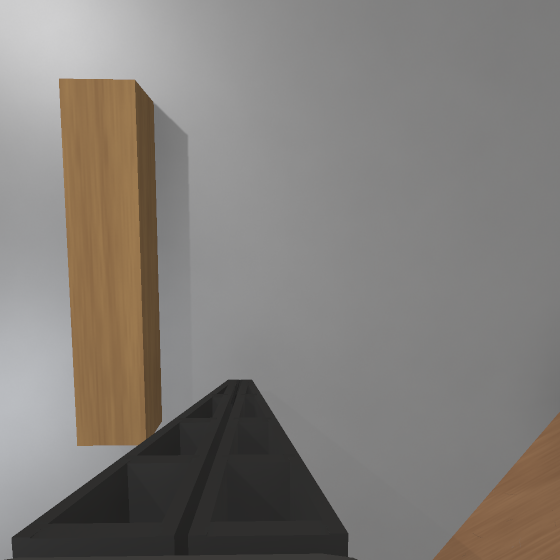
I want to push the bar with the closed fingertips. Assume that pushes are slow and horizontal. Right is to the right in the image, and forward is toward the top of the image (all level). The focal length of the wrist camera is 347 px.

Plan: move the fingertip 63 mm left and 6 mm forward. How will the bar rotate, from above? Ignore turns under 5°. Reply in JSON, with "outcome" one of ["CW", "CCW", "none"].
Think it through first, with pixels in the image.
The push goes from (240, 386) to (112, 375).
In the image, it goes mostly left.
The center of mass is at (116, 269).
The push's line passes below the center of mass.
Pushing left, below the center of mass, turns it clockwise.
Answer: {"outcome": "CW"}
